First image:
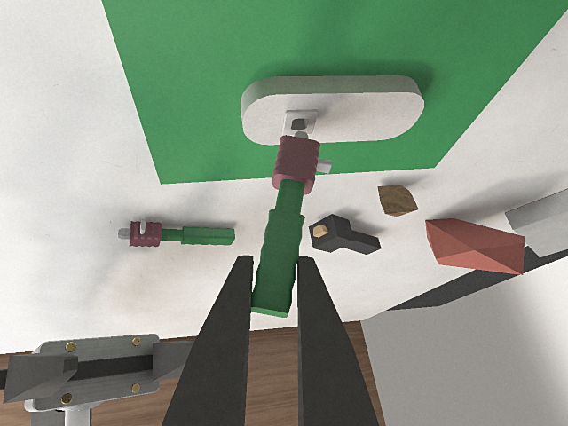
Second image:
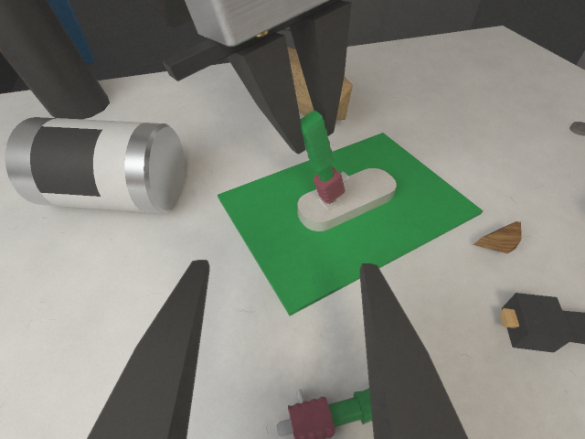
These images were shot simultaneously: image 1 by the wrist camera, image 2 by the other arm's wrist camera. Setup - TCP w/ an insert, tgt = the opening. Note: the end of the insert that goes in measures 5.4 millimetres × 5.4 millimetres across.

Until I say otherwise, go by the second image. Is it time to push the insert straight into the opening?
No. Tilt the insert's rear end 13° right and 13° away from the camera, pivoting on its tip. Twist it 2° clockwise, as seen from its rear end. Shift the insert 1.8 mm left and 1.4 mm away from the camera. Then slide it straight in.

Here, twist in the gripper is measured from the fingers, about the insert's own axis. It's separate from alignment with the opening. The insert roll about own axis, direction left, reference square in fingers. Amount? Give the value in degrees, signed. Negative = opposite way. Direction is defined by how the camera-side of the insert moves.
3

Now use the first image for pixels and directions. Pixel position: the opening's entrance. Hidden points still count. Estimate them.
(299, 124)

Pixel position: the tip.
(301, 134)

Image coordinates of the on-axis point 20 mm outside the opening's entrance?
(309, 167)

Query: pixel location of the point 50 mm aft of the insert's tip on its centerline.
(279, 256)

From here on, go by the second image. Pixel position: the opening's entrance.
(330, 199)

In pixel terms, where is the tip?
(333, 197)

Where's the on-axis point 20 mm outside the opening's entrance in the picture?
(332, 176)

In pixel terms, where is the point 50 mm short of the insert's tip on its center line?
(317, 145)

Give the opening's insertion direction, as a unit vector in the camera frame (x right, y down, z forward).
[0.01, 0.66, 0.75]

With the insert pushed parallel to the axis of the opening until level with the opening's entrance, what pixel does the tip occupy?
(333, 201)

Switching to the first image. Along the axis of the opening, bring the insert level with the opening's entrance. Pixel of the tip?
(300, 128)

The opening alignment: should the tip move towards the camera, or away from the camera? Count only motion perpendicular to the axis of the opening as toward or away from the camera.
Towards

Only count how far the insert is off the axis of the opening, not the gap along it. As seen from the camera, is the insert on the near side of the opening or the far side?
far
